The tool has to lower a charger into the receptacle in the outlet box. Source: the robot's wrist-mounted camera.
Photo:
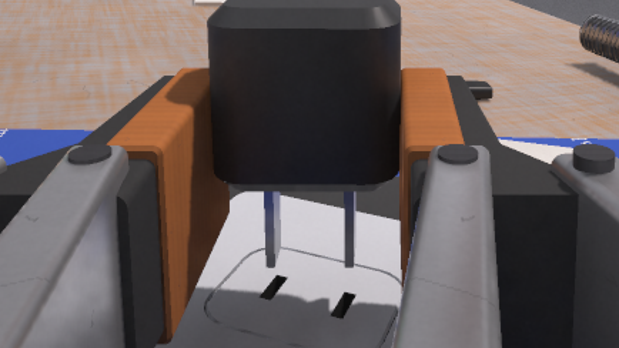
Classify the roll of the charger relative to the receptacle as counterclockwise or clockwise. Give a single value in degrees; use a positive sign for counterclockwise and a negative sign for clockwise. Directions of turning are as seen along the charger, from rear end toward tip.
16
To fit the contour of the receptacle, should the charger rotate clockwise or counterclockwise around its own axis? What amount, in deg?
Clockwise, 16°
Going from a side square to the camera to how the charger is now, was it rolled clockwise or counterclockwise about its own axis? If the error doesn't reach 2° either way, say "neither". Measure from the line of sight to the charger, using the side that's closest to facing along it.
Clockwise
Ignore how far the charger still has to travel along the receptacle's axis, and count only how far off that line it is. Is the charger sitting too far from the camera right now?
No
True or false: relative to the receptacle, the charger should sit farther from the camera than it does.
True
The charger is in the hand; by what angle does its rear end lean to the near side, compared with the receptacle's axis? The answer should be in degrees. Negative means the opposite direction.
2
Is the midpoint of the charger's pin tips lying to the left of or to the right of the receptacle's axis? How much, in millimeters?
Right, 0.2 mm
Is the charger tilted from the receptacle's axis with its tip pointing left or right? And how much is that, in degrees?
Right, 4°
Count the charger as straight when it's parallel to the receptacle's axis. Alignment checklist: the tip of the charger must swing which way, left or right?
left
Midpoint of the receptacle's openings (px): (308, 296)
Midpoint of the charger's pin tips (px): (312, 257)
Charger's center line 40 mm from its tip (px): (308, 24)
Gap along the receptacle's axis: 7.5 mm
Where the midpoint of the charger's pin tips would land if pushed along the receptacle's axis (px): (309, 299)
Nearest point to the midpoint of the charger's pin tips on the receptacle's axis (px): (310, 254)
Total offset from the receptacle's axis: 1.0 mm
